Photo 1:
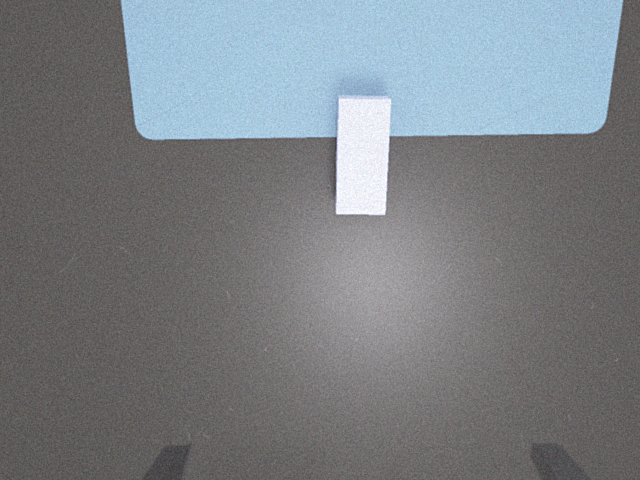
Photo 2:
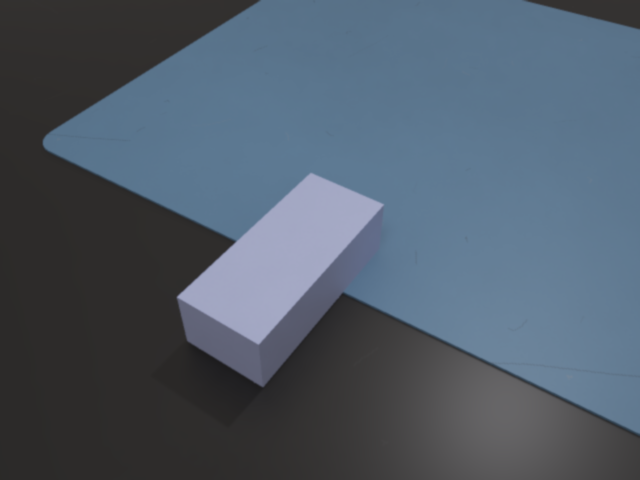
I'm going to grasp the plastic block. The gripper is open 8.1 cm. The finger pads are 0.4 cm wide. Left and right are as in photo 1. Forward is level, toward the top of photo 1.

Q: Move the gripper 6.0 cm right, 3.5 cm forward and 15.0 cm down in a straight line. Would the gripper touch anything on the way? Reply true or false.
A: false
